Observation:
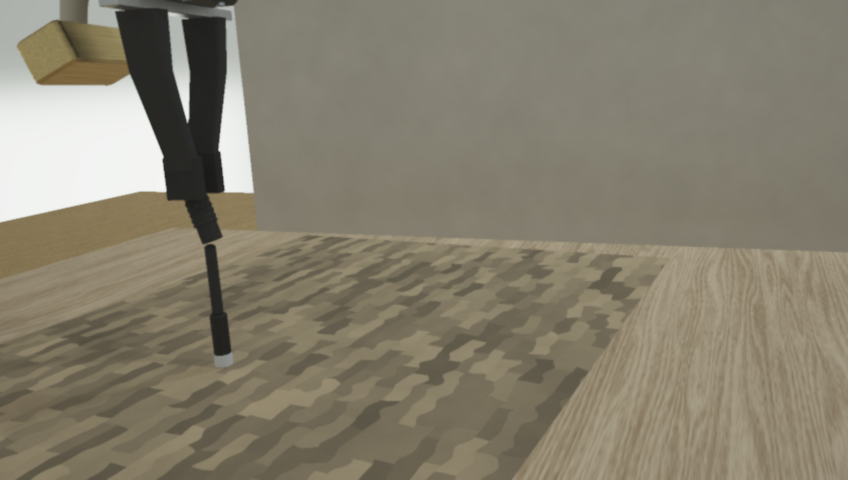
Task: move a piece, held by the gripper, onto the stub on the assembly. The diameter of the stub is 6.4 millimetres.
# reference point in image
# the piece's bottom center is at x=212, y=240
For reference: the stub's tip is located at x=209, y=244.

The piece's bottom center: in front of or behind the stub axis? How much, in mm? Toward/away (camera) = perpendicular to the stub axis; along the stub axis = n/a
Unclear from this view: probably between 5.0 mm in front and 7.0 mm behind. A closer look or another angle would help.
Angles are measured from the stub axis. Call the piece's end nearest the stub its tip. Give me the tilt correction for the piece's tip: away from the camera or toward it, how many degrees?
Away from the camera, 15°
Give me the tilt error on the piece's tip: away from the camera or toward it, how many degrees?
Toward the camera, 15°
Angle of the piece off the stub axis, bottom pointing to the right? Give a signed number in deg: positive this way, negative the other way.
14
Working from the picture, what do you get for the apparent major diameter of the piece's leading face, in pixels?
22
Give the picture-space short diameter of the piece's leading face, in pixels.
1
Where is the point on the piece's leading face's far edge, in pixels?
x=213, y=241
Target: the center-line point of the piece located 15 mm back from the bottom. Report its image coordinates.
x=202, y=215
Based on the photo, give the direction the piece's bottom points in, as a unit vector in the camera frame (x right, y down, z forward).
[0.36, 0.93, 0.03]
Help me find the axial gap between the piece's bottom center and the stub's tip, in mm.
2.1
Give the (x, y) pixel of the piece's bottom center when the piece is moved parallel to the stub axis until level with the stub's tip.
x=213, y=244
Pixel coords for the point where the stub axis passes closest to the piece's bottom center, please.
x=209, y=241
